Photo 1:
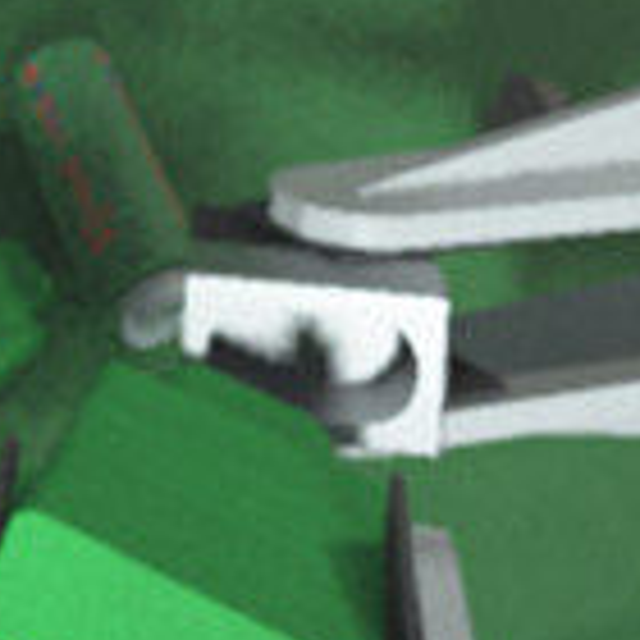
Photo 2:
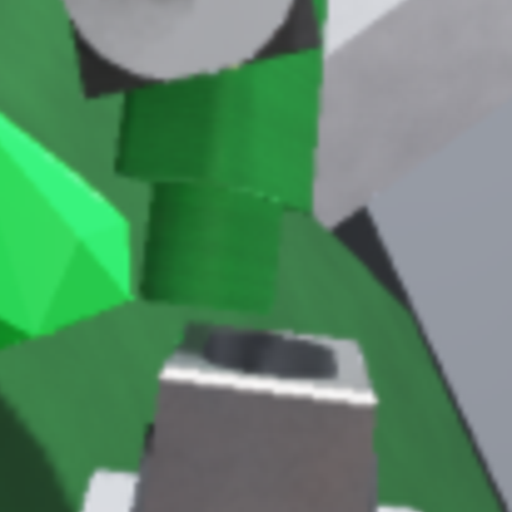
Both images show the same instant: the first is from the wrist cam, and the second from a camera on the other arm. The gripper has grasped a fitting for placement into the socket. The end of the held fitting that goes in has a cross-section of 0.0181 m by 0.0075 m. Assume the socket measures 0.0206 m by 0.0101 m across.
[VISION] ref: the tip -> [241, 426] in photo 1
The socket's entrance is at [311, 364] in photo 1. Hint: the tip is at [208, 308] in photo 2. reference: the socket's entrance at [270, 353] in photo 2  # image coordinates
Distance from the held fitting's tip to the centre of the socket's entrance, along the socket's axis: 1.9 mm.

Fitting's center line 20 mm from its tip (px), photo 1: [208, 543]
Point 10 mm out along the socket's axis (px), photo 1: [316, 412]
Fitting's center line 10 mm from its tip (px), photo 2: [222, 177]
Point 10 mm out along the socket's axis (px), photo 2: [284, 214]
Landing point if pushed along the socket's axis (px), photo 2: [205, 333]
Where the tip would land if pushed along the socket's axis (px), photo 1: [241, 416]
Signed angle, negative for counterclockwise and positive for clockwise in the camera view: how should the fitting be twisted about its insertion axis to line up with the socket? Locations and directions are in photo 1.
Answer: -16°
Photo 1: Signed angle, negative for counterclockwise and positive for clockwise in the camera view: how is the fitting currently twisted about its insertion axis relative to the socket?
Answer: 16°
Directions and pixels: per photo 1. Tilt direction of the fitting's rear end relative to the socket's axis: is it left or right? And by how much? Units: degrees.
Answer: 7° left
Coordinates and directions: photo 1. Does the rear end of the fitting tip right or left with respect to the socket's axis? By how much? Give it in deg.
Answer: 7° left
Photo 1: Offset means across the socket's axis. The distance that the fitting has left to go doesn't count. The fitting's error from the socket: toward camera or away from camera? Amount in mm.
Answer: Away from camera, 4.6 mm.
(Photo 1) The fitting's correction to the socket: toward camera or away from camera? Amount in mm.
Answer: Toward camera, 4.6 mm.
